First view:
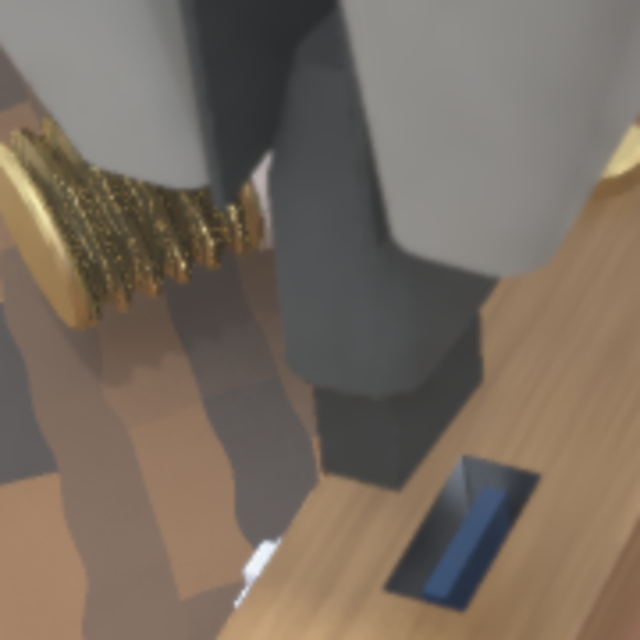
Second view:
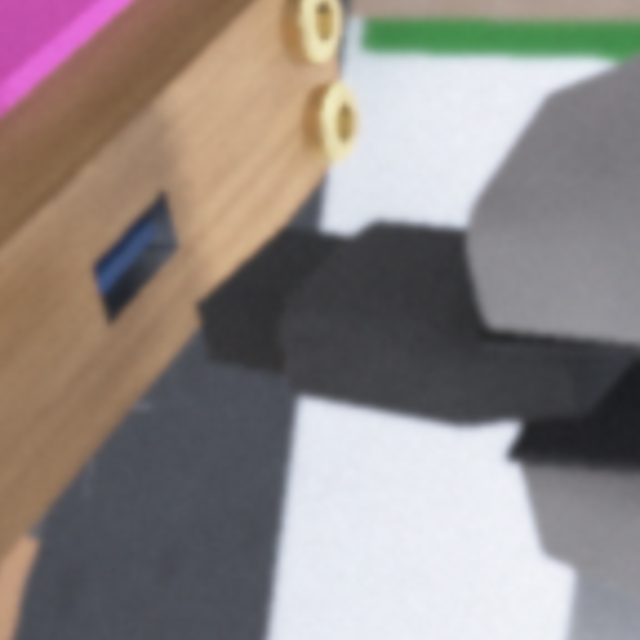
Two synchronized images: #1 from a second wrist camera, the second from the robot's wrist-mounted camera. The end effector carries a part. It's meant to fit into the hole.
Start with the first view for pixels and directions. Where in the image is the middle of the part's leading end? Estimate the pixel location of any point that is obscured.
(404, 428)
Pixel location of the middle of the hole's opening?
(463, 531)
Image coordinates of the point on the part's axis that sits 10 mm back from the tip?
(393, 272)
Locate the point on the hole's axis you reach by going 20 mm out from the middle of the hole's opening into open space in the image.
(426, 257)
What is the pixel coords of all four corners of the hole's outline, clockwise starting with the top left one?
(462, 453), (544, 474), (464, 613), (379, 590)
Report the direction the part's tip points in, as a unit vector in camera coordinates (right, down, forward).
[-0.01, 0.74, 0.67]
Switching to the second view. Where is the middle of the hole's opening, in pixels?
(137, 256)
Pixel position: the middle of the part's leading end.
(243, 292)
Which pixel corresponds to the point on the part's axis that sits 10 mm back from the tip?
(379, 312)
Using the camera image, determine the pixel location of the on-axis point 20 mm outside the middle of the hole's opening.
(423, 268)
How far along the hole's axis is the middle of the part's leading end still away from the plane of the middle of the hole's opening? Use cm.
0.74 cm
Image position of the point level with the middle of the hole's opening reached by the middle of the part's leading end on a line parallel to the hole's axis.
(146, 286)
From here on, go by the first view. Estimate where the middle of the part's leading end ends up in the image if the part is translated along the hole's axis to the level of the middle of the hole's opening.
(419, 522)
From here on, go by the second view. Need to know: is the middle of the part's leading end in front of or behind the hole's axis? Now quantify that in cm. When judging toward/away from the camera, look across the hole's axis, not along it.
0.16 cm behind
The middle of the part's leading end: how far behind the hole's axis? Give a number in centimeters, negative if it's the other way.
0.16
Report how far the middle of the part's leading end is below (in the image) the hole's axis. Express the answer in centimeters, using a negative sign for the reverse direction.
0.21
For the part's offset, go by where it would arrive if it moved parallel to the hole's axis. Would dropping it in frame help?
No
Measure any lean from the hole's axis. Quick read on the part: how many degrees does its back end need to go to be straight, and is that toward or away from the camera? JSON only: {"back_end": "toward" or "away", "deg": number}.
{"back_end": "away", "deg": 7}
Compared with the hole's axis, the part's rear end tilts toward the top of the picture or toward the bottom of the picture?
down
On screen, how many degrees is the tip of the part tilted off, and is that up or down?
4°, up
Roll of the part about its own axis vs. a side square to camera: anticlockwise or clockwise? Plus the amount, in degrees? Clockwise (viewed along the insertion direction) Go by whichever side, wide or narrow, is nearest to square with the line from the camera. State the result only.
36° anticlockwise
